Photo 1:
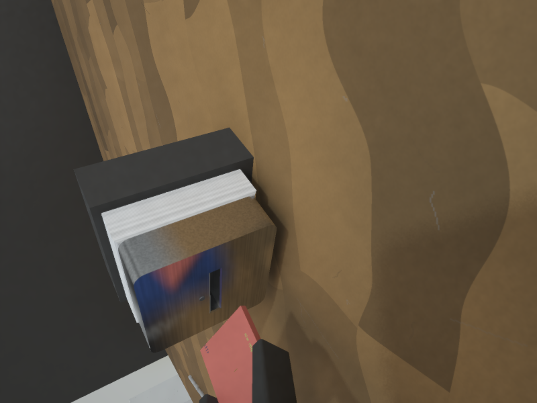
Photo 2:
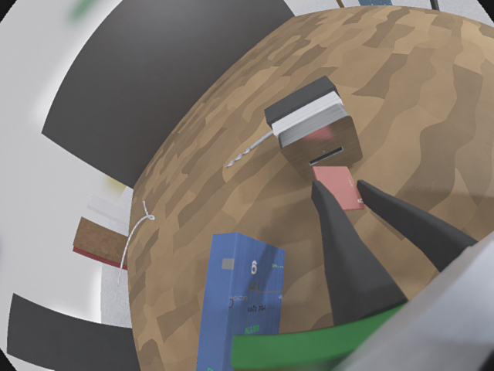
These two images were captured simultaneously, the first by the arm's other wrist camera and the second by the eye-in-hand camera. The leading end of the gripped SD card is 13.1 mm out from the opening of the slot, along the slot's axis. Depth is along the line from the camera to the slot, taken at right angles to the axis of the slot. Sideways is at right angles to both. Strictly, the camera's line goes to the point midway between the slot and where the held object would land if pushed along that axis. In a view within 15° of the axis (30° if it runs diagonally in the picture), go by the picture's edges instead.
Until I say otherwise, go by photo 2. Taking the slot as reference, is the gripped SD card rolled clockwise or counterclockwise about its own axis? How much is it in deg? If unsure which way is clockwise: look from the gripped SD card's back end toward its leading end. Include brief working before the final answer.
Across its leading end, its midline runs from (312, 167) to (346, 167)
Matched to the slot, that would run from (313, 175) to (346, 159)
So it's rolled about 35° clockwise
=> Clockwise, 35°
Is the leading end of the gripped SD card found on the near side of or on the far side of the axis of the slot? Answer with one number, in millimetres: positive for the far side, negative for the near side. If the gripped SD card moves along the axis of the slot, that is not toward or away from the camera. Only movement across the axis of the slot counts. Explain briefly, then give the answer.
Photo 2: leading end at (330, 167), slot at (325, 156)
Photo 1: leading end at (222, 328), slot at (215, 292)
Let g be the gap along the axis, d the offset away from photo 2's camera, and s the offset to the right in photo 2
s ≈ -0.1 mm
In photo 2 it looks 7.6 mm out along the axis: 0.78 g + 0.63 d = 7.6
In photo 1 it looks -3.9 mm across the axis (right is positive): 0.95 d + 0.32 s = -3.9
Solving: g = 13.0 mm, d = -4.1 mm
=> -4.1
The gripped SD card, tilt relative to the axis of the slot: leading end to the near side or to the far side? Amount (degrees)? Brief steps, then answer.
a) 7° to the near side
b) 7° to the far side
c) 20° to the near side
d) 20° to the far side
If it were straight, the gripped SD card would be seen about 55° from end-on
It's seen about 48° from end-on
Its back end leans 55 - 48 = 7° to the near side, so its leading end points to the far side
=> b
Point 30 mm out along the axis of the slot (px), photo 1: (258, 368)
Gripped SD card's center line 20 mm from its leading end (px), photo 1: (245, 385)
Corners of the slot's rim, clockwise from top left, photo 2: (308, 162), (341, 147), (342, 150), (310, 165)
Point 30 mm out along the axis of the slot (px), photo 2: (339, 193)
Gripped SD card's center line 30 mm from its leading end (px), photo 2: (345, 207)
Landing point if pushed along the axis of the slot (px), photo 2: (324, 152)
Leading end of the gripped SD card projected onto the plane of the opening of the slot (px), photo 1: (204, 296)
